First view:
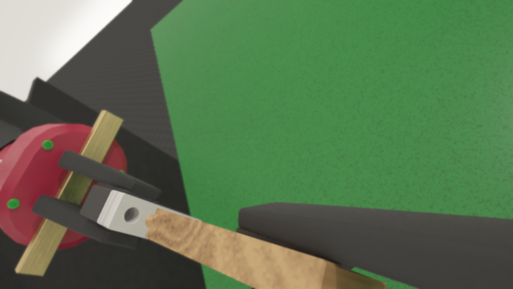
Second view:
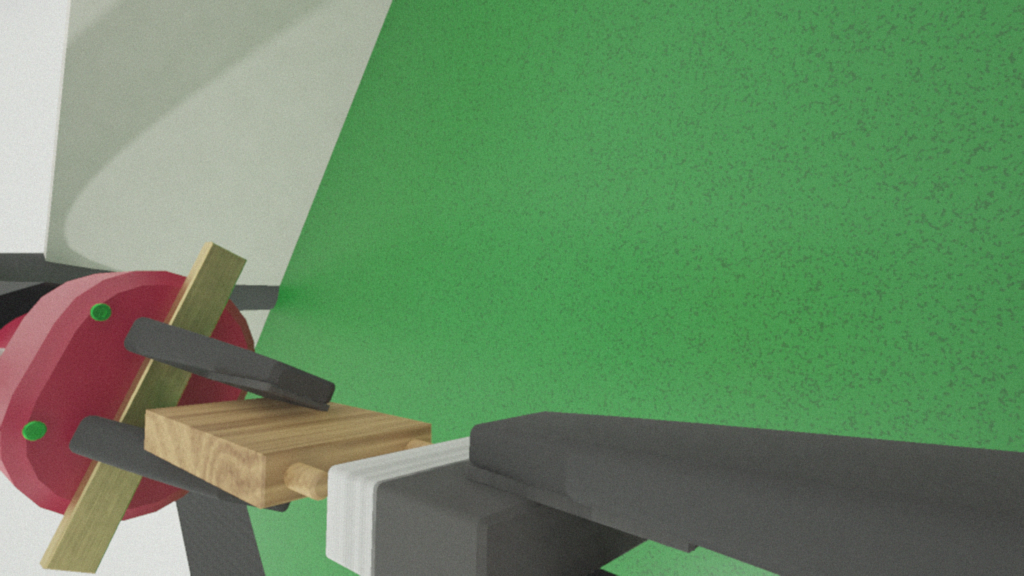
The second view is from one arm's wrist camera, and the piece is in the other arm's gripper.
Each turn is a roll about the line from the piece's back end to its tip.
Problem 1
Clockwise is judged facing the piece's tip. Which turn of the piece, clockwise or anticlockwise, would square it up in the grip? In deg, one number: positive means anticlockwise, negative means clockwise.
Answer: -23
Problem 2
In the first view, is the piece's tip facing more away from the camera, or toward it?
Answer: Away
